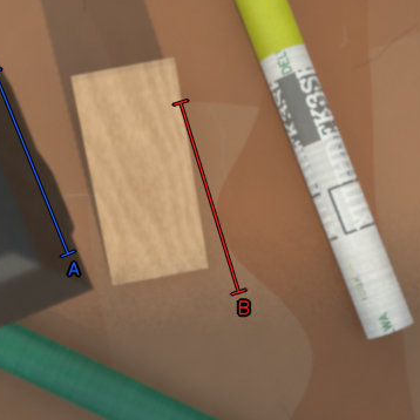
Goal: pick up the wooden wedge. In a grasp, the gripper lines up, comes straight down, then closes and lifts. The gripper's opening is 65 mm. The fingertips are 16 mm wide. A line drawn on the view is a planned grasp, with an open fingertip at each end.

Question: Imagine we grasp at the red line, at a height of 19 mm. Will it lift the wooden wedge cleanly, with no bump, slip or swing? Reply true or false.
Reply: false
